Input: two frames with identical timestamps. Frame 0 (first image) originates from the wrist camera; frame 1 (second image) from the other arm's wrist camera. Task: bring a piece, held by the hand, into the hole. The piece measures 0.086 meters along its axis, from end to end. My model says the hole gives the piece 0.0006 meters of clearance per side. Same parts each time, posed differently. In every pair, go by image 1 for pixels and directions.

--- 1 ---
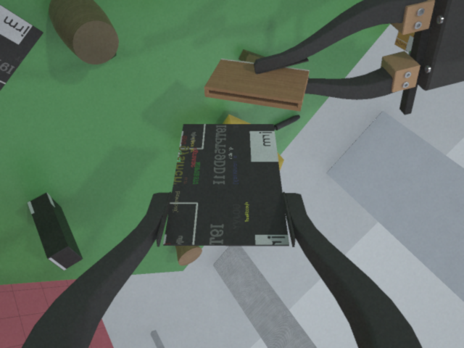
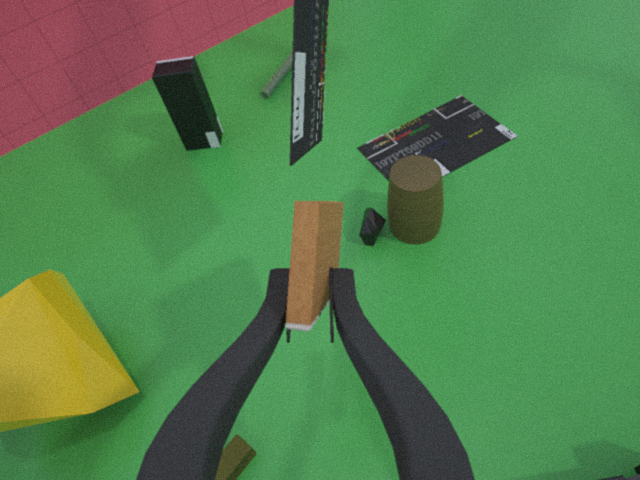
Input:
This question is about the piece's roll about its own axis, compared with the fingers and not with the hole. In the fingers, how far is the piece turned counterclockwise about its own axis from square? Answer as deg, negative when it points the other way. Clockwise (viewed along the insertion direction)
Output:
0.0
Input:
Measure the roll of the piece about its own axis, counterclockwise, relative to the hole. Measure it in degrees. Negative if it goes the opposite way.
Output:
0.0
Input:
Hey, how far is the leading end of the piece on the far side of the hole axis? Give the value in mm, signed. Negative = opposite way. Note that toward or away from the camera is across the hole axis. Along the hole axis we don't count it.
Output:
11.2
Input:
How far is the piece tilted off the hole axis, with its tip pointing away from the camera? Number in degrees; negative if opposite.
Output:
5.8
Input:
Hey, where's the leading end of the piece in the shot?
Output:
(228, 124)
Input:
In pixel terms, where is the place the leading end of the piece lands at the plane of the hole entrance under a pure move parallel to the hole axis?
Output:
(235, 107)

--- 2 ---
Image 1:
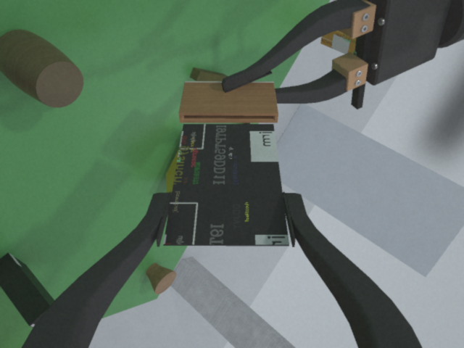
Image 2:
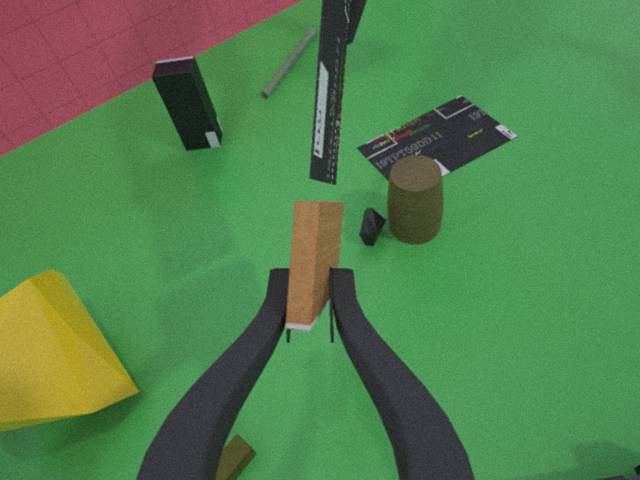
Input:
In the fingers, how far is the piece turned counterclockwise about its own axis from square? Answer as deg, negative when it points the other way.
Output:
0.0
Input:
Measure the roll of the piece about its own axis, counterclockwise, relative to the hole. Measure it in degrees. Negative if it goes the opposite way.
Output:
0.0
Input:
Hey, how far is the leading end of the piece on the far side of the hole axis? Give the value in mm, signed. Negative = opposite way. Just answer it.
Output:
0.0
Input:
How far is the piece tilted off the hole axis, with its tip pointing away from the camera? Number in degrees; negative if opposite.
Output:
0.0
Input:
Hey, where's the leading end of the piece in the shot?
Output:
(228, 124)
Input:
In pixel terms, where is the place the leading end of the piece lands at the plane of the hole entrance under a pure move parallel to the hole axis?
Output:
(228, 117)

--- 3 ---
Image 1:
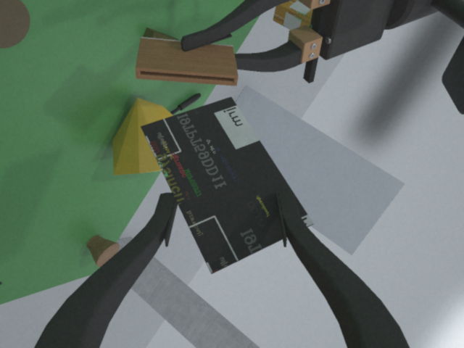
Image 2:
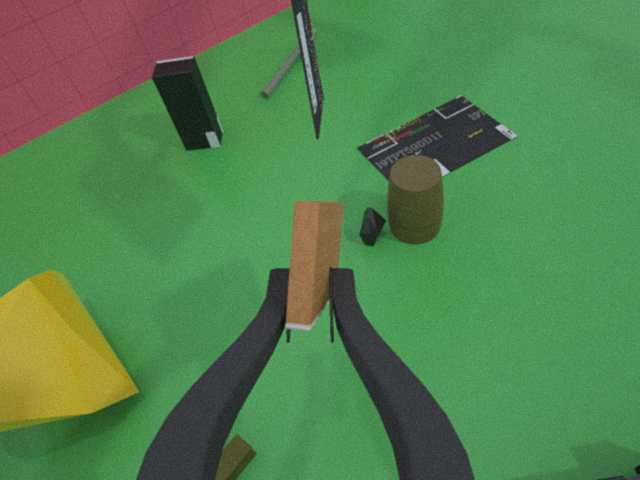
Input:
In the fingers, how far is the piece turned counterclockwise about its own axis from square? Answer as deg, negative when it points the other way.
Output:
-6.4
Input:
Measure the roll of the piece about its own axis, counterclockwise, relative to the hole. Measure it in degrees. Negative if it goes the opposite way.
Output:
6.2
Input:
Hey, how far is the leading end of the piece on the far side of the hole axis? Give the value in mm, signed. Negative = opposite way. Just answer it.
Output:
3.1
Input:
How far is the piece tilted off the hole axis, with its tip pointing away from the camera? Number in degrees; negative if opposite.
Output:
-12.6
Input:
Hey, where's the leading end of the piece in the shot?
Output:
(187, 111)
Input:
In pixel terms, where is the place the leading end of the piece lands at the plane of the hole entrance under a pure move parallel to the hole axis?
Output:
(187, 81)

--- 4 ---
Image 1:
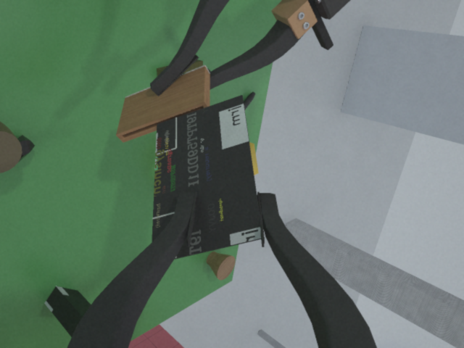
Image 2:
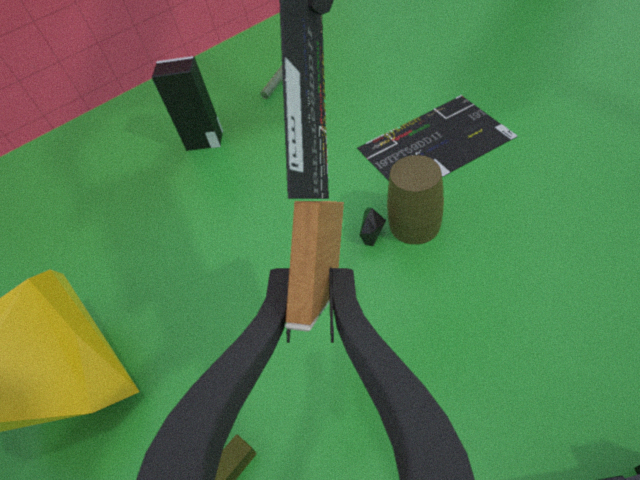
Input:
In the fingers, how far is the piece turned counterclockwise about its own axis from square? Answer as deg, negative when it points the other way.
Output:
21.1
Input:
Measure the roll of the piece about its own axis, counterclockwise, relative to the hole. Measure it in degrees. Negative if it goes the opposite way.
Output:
-1.5
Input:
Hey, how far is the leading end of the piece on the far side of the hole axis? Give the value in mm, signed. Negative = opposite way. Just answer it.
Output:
-13.9
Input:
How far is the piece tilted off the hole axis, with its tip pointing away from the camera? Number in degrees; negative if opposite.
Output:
-5.3
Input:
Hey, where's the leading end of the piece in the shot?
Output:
(198, 110)
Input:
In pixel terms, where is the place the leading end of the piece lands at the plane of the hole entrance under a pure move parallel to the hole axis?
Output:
(198, 109)

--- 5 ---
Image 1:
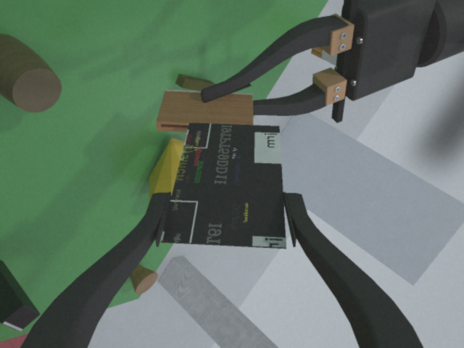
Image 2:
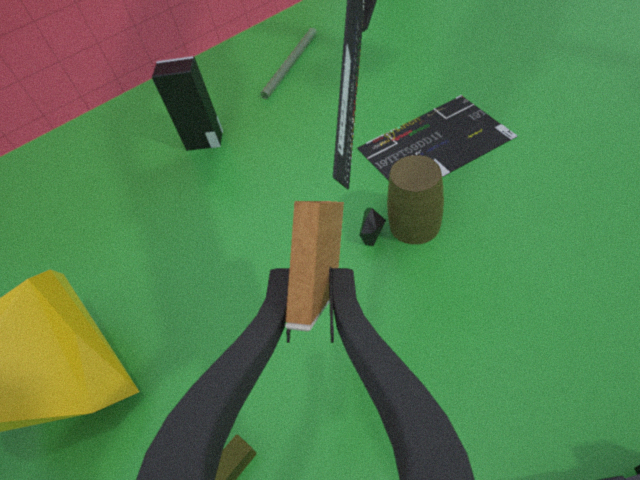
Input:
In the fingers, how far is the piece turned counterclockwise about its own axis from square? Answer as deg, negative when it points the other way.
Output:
0.0
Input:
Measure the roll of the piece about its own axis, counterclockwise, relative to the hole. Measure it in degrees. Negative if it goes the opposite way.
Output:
2.2
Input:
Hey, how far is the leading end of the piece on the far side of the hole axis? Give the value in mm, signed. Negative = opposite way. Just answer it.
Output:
-9.3
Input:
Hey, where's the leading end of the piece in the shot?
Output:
(234, 124)
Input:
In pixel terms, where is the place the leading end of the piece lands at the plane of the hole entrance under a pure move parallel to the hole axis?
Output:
(234, 119)
